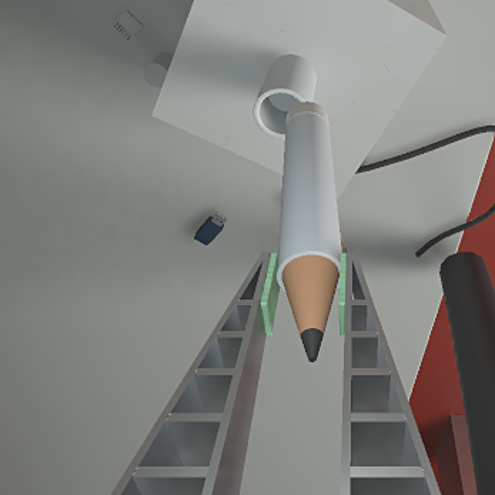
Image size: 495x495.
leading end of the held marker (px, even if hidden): (307, 119)
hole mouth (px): (281, 114)
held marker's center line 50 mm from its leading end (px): (308, 188)
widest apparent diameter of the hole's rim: 46 px
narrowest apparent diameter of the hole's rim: 40 px
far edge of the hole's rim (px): (277, 134)
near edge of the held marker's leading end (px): (311, 103)
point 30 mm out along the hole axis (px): (272, 145)
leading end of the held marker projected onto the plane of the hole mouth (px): (313, 87)
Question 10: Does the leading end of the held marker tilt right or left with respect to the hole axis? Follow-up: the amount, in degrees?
left, 5 degrees
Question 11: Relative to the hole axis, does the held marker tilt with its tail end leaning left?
no
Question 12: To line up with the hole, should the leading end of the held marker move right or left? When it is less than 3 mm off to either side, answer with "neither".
left
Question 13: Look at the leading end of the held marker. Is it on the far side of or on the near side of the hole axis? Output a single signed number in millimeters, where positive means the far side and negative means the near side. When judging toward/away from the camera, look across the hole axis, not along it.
-18.6
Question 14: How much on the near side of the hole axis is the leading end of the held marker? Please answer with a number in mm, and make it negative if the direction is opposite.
+18.6
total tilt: 5 degrees
